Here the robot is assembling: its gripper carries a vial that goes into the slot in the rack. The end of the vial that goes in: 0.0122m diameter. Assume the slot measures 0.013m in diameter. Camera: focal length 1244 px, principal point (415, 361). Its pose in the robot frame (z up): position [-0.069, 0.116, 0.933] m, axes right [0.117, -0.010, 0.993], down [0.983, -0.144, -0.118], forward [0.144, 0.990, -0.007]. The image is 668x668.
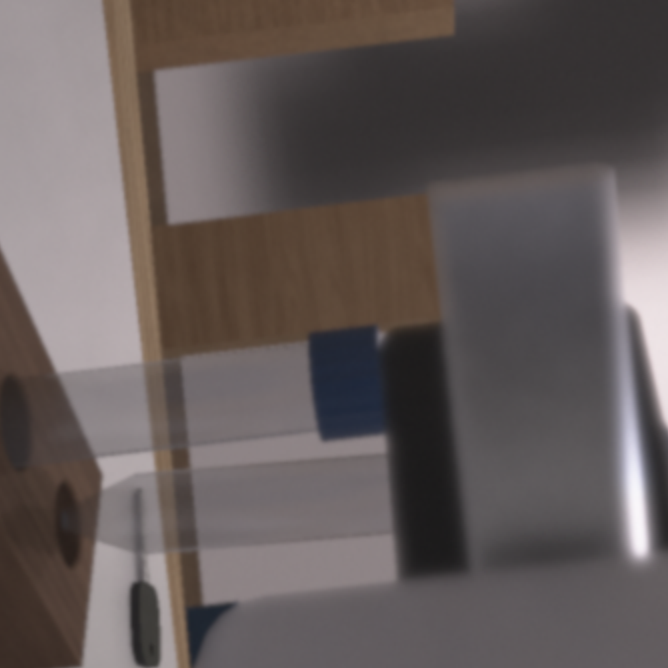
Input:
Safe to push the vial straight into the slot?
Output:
No. Swing the vial's back end 2 degrees up in the image and 3 degrees towards the camera, pivoting on its tip. Shift the vial 1 mm down in the image and 3 mm away from the camera. Then slide it straight in.
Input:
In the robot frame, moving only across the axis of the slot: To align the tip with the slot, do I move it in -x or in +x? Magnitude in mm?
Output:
+x, 1 mm
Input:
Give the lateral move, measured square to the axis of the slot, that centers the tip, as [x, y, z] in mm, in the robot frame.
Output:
[1.3, 2.6, 0.0]
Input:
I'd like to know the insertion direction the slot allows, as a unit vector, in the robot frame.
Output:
[0.00, 0.00, -1.00]
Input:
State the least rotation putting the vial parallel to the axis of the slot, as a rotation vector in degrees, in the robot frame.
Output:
[2, -3, 0]
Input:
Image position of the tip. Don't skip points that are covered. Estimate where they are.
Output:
(64, 520)
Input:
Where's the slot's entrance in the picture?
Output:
(69, 524)
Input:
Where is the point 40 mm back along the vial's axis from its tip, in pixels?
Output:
(330, 498)
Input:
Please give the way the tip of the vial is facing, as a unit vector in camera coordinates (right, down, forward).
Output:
[-1.00, 0.08, -0.04]
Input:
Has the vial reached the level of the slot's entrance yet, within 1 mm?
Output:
yes
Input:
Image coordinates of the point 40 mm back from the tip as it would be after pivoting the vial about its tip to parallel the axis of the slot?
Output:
(329, 488)
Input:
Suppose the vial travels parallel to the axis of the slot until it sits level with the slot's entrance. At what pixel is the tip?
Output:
(63, 520)
